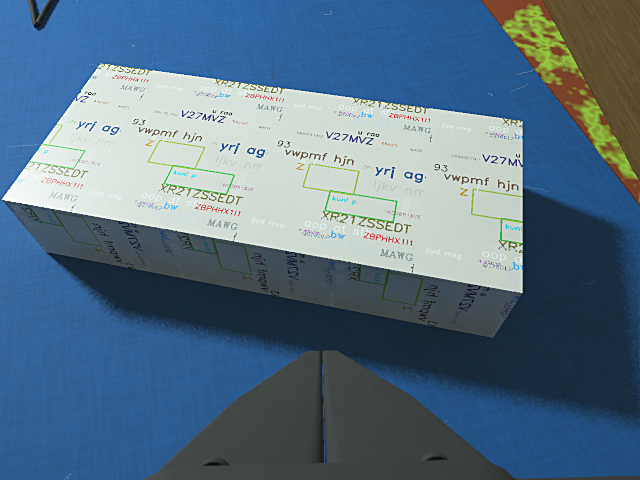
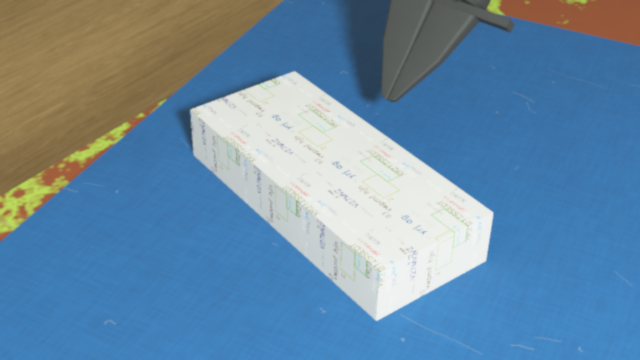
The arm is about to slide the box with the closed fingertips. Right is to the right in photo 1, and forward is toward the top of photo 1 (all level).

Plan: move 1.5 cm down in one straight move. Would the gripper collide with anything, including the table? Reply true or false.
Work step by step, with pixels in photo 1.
Path of the gripper's tip: [322, 357] to [322, 374]
Height above the table: 2.9 cm to 1.4 cm
Nothing is in the way.
Answer: false

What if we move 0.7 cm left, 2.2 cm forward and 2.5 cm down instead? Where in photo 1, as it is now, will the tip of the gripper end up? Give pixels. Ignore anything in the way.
[303, 324]
